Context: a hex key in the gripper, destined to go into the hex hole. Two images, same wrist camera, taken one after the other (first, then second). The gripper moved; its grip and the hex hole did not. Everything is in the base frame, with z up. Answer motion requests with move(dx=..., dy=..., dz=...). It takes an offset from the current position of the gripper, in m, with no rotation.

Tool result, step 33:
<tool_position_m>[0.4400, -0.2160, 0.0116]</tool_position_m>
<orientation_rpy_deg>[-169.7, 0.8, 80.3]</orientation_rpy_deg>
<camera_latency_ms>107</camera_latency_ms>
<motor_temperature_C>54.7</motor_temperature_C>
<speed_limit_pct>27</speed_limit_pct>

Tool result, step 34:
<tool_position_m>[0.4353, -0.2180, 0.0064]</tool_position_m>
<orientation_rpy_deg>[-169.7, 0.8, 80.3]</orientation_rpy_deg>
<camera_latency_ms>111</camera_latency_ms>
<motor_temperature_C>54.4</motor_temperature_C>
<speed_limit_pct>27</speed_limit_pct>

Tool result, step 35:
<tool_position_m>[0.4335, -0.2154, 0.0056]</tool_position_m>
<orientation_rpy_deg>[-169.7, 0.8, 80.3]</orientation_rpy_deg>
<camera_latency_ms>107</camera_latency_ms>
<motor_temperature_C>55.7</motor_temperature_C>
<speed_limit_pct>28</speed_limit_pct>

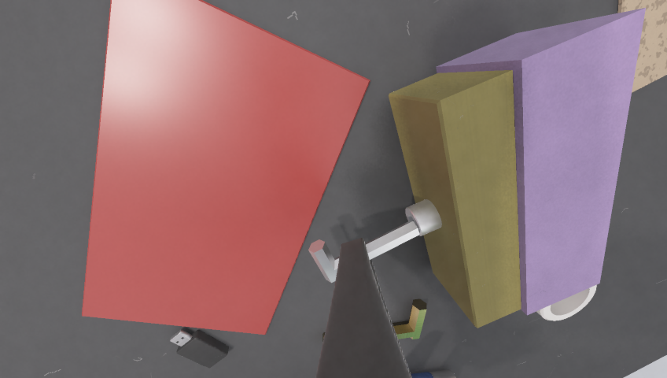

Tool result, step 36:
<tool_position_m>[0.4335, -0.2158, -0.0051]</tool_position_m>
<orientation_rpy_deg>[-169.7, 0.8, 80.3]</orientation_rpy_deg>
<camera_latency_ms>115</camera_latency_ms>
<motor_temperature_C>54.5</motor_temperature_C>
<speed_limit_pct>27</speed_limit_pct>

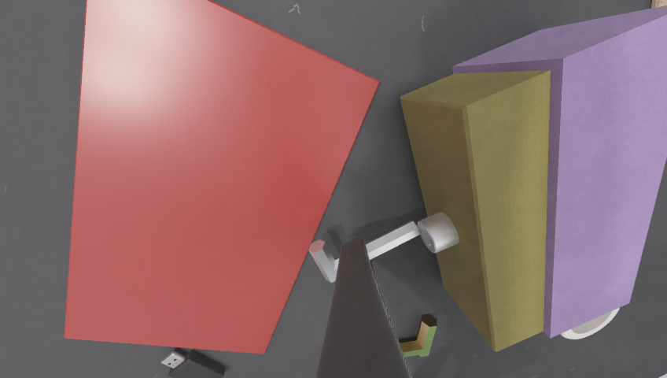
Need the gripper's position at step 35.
[0.4335, -0.2154, 0.0056]

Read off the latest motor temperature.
54.5 C
